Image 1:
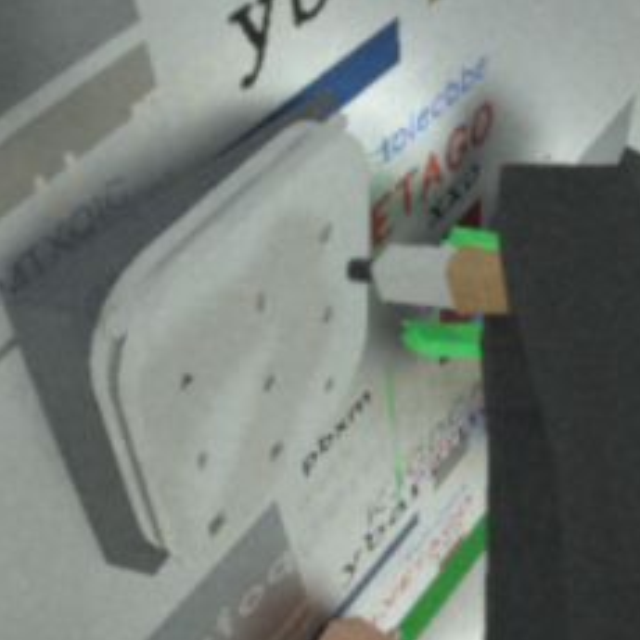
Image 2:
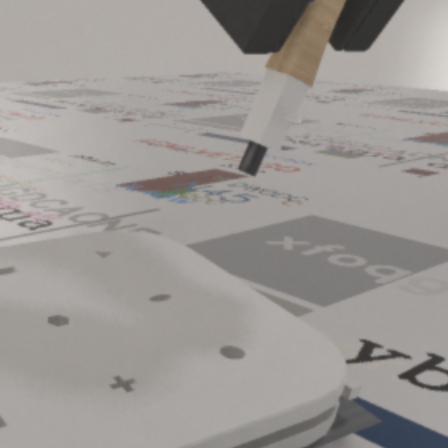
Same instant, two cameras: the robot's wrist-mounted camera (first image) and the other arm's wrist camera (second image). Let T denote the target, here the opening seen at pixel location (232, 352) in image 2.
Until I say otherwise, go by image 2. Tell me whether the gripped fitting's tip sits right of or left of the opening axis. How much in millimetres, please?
Left, 3.6 mm
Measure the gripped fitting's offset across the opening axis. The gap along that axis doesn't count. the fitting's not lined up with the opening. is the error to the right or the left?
to the left
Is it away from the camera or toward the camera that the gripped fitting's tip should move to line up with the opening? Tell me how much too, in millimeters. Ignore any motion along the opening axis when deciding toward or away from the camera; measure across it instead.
Toward, 38.0 mm
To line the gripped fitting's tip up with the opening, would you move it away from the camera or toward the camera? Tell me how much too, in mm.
Toward, 38.0 mm
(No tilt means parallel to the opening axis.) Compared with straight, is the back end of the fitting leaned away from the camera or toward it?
Away from the camera
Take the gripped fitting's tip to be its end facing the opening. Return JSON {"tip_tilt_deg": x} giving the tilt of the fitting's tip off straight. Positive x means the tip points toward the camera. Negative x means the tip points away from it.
{"tip_tilt_deg": 14.5}
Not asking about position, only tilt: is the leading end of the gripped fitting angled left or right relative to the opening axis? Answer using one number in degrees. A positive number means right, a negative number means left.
-14.4
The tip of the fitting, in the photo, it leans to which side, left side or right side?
left
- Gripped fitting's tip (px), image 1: (353, 269)
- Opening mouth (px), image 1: (326, 233)
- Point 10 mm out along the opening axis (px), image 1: (364, 248)
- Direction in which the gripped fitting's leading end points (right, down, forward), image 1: [-0.82, -0.09, 0.57]
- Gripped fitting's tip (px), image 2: (246, 173)
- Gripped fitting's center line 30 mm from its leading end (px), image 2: (304, 39)
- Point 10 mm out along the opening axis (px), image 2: (240, 308)
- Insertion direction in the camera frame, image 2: [-0.09, 0.85, 0.52]
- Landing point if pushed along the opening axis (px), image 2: (229, 272)
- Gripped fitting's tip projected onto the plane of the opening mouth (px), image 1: (238, 224)
